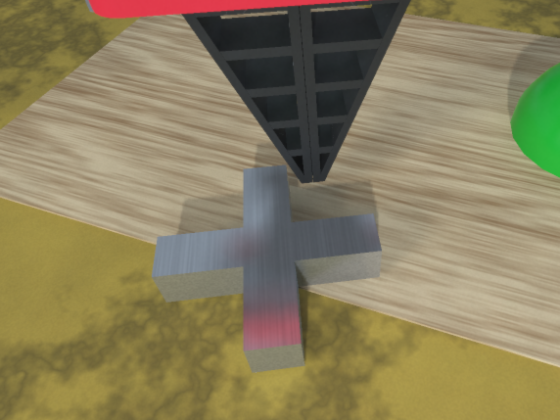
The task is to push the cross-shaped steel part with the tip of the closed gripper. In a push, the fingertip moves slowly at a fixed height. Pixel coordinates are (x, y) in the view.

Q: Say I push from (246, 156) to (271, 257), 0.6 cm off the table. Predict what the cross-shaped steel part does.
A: It slides along with almost no turn.
